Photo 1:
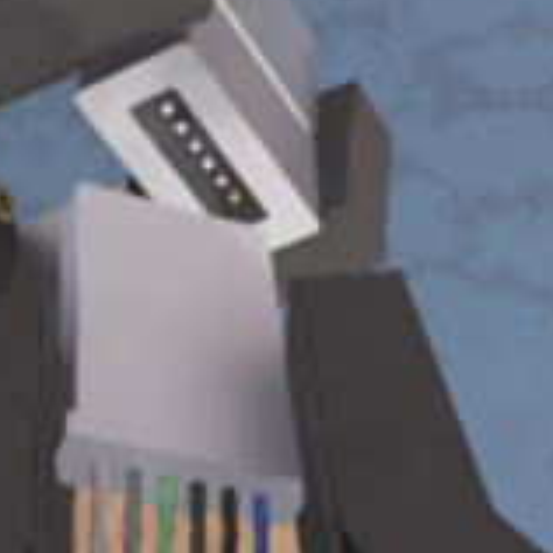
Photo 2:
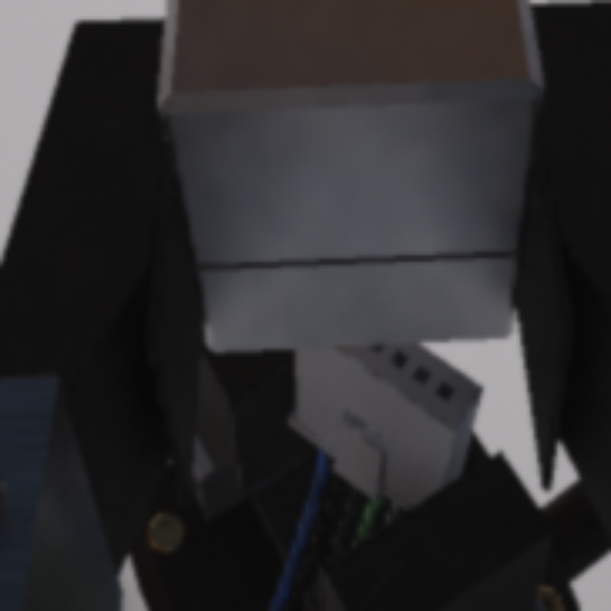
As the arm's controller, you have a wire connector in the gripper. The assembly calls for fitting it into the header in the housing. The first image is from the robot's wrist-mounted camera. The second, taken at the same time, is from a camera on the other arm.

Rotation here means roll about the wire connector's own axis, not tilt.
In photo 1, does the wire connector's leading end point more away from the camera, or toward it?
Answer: Away

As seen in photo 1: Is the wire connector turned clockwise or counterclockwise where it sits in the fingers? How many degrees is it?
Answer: Clockwise, 23°
